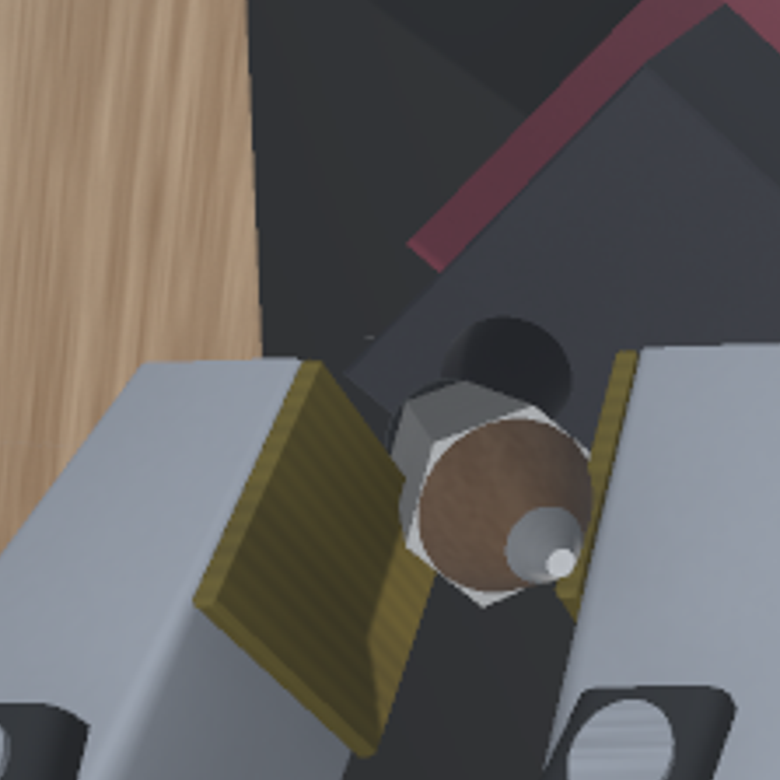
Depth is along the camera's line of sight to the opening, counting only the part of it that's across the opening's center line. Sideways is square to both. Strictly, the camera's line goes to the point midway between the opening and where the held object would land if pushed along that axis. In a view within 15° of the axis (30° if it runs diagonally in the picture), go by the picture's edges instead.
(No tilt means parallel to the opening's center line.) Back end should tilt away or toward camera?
away
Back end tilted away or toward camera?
toward
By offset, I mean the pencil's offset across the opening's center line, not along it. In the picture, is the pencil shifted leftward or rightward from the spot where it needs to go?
It's shifted leftward.
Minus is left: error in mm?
-1 mm
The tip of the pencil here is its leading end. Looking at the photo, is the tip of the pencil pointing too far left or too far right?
It's pointing too far left.
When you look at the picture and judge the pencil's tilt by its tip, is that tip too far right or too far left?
The tip is too far left.
